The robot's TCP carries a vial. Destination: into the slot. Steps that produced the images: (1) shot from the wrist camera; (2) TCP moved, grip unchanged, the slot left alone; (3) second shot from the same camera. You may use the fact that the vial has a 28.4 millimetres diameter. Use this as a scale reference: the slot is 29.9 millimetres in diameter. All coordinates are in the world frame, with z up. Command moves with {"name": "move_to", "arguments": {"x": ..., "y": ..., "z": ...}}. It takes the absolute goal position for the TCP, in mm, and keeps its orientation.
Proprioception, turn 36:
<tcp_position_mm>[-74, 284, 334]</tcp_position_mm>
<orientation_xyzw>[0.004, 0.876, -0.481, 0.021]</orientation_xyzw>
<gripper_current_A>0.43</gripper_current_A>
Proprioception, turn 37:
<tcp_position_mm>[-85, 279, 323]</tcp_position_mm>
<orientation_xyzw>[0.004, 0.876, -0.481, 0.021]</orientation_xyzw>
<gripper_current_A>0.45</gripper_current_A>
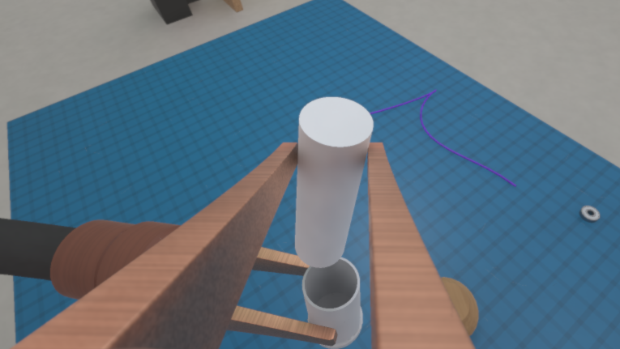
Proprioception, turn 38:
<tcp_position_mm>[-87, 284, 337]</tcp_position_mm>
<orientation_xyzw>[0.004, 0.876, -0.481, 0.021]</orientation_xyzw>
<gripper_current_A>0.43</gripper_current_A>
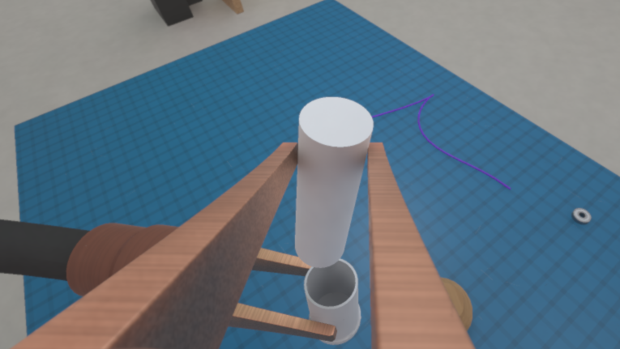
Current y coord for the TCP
284 mm
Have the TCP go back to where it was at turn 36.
{"name": "move_to", "arguments": {"x": -74, "y": 284, "z": 334}}
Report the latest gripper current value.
0.43 A
